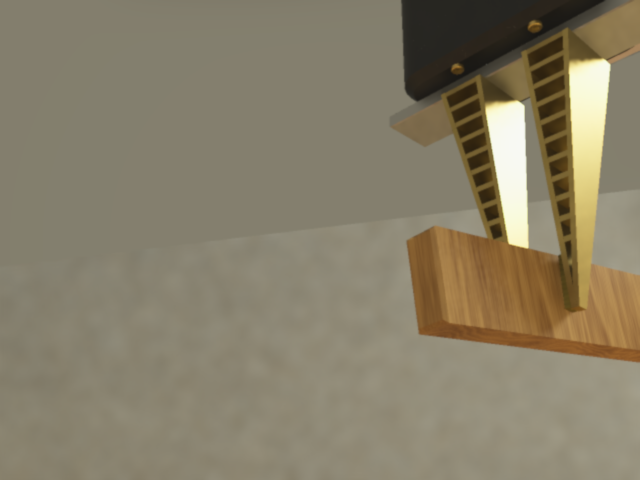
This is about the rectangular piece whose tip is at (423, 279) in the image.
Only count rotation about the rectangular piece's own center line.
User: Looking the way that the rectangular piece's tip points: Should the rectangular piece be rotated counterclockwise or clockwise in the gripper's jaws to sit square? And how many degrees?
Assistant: 2.0° counterclockwise
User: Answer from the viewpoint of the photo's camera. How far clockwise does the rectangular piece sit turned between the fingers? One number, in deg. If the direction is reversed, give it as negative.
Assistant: -2.0
